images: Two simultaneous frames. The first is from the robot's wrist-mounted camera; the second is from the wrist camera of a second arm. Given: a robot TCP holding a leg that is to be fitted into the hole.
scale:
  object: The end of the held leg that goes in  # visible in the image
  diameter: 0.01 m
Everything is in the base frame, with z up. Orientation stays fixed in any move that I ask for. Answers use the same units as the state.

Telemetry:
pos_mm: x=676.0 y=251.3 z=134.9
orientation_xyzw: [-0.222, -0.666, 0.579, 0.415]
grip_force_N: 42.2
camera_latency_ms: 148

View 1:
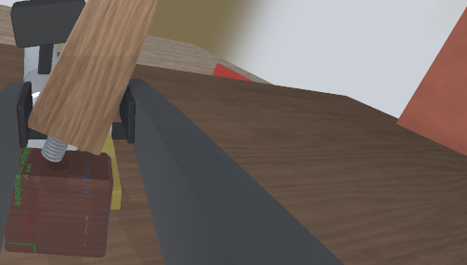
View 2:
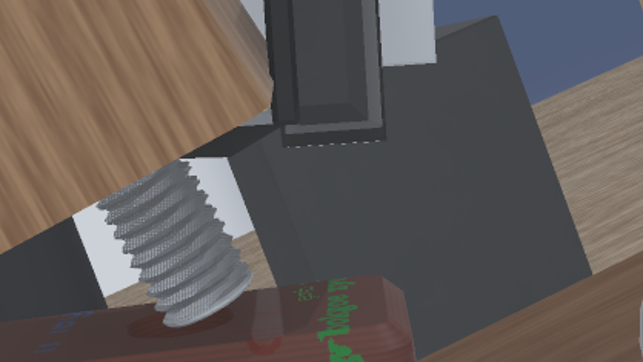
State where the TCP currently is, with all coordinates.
x=676.0 y=251.3 z=134.9

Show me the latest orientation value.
[-0.222, -0.666, 0.579, 0.415]
